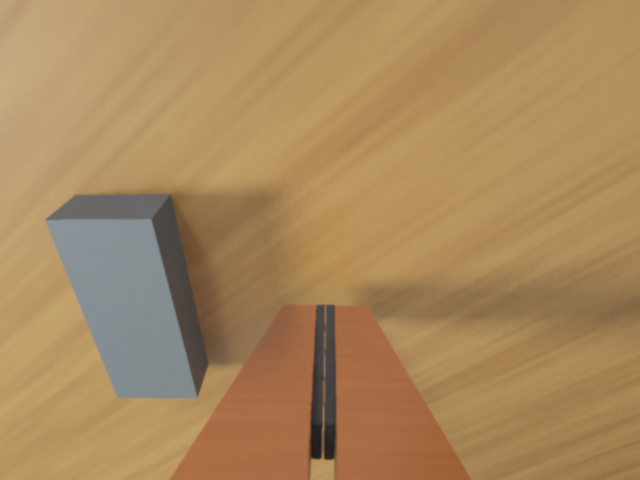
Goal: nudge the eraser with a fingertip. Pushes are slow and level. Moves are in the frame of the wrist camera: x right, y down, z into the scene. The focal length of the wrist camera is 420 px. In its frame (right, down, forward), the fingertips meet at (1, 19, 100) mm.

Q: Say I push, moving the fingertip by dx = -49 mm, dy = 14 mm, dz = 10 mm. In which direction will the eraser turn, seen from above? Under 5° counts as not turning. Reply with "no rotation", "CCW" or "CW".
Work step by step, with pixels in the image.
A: The push goes from (325, 321) to (138, 367).
In the image, it goes mostly left.
The center of mass is at (141, 305).
The push's line passes below the center of mass.
Pushing left, below the center of mass, turns it clockwise.
Answer: CW
